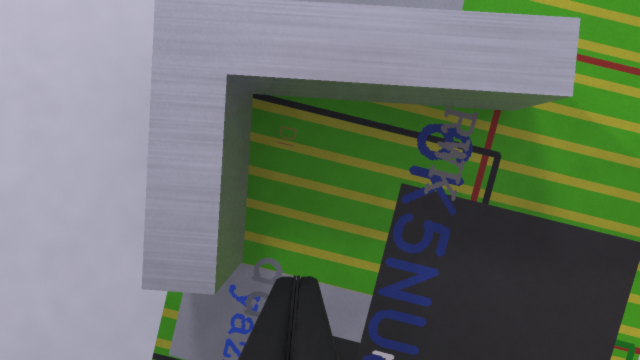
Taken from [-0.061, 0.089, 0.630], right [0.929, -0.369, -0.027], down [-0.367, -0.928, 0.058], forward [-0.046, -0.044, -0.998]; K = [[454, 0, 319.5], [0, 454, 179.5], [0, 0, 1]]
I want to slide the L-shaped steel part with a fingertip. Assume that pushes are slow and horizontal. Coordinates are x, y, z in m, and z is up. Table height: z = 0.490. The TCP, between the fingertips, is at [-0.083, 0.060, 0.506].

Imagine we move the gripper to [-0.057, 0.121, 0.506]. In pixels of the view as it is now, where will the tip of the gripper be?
[305, 38]

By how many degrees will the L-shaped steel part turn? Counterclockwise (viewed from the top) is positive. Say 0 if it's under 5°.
0
